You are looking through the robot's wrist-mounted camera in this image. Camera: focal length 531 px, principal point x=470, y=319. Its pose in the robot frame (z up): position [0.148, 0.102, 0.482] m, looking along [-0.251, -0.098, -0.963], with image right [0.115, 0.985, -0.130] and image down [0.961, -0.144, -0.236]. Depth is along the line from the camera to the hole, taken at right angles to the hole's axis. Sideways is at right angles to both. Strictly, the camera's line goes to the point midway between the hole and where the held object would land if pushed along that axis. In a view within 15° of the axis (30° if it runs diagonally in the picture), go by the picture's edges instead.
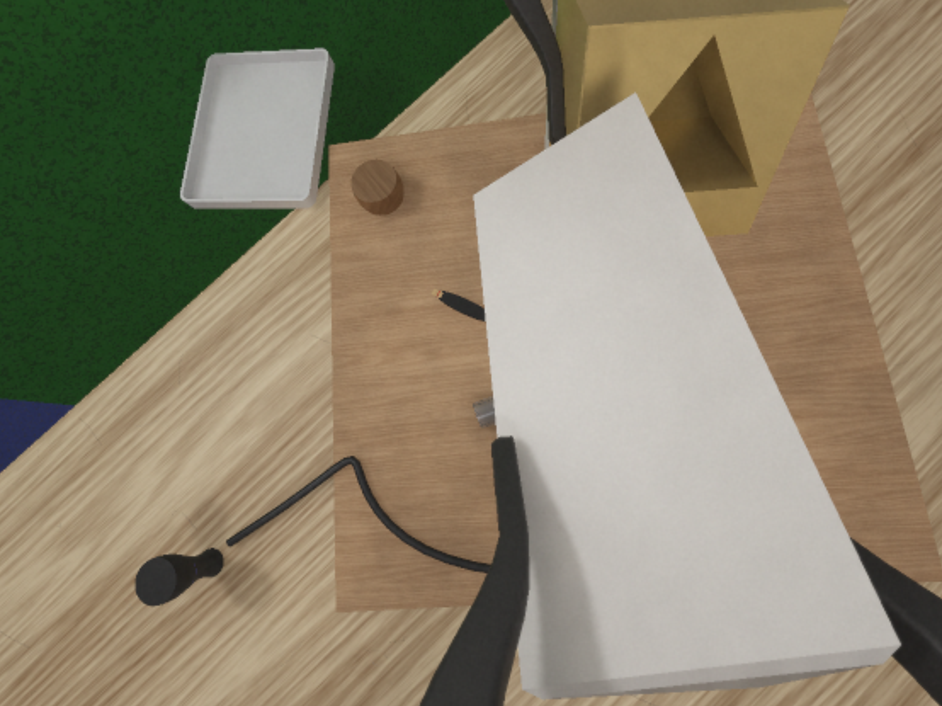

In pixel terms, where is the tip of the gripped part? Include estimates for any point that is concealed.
x=572, y=178

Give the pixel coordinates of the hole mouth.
x=682, y=148

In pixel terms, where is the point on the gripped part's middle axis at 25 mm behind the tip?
x=594, y=254

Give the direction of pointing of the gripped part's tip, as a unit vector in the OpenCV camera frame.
[-0.06, -0.79, 0.61]

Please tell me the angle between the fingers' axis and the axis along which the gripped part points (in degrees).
21

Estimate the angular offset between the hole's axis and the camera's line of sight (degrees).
39

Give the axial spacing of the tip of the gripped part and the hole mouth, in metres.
0.0052

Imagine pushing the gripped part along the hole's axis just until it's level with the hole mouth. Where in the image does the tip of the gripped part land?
x=569, y=166

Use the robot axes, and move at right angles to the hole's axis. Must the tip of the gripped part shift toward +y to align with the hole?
Yes

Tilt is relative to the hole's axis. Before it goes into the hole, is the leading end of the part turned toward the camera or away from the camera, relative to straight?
toward

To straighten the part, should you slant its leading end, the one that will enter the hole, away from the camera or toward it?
away

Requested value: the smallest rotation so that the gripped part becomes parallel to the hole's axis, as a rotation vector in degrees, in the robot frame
[0, -2, 0]

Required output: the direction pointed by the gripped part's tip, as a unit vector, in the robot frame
[-0.92, -0.01, -0.40]

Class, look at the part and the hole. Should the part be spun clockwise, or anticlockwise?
anticlockwise

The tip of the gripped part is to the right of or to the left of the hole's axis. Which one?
Left

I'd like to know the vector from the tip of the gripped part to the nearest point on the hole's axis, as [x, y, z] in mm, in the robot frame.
[0.3, 26.9, -0.6]

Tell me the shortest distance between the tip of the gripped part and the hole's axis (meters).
0.0269
